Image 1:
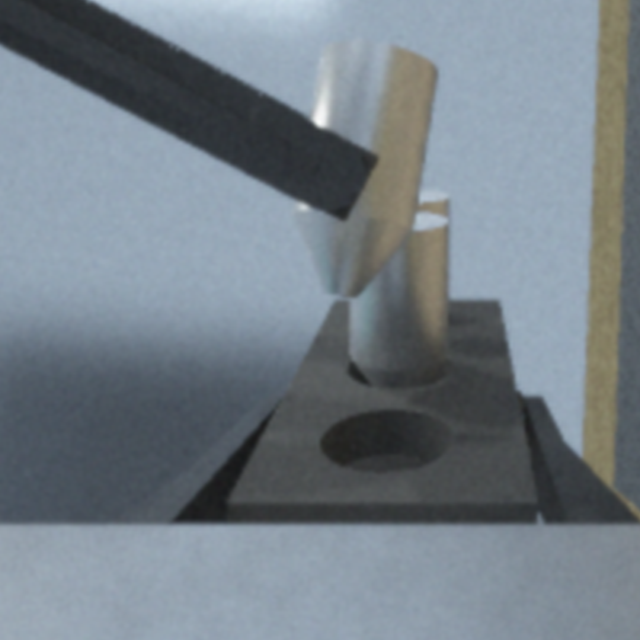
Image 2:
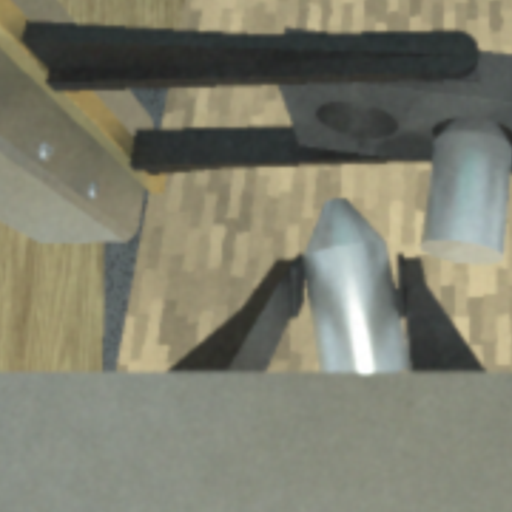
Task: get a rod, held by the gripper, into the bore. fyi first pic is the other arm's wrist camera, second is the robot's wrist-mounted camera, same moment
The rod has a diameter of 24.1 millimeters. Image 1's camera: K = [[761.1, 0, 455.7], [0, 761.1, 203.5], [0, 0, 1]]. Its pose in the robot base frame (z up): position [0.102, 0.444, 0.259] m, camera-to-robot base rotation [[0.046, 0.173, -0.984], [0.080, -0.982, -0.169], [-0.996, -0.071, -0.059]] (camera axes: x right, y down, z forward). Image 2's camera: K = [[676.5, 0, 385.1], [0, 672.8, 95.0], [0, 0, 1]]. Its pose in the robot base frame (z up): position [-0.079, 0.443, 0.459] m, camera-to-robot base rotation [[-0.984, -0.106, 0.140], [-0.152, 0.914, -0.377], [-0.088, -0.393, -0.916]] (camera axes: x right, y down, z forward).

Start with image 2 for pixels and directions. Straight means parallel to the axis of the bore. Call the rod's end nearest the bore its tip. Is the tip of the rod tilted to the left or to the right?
The tip is tilted to the left.
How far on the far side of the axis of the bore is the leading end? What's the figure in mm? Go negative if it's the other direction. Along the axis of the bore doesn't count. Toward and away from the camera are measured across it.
-8
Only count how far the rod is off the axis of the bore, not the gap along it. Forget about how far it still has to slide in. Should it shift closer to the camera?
No
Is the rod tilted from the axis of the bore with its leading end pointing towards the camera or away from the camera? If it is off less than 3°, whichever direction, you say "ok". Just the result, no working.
towards
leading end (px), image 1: (340, 296)
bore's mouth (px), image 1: (386, 438)
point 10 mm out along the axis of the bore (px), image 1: (386, 391)
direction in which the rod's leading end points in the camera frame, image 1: [-0.14, 0.97, -0.18]
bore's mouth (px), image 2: (357, 120)
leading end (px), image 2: (335, 200)
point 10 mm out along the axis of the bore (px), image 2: (351, 149)
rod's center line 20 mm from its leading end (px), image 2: (348, 270)
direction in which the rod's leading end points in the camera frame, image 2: [-0.19, -0.93, 0.32]
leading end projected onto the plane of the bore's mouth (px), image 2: (354, 108)
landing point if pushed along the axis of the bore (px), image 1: (344, 439)
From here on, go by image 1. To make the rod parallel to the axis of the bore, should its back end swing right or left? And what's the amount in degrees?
11° left
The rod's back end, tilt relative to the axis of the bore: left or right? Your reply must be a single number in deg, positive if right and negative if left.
11
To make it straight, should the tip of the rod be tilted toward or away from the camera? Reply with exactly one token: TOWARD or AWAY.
AWAY
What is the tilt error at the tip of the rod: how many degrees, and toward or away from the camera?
19° toward the camera
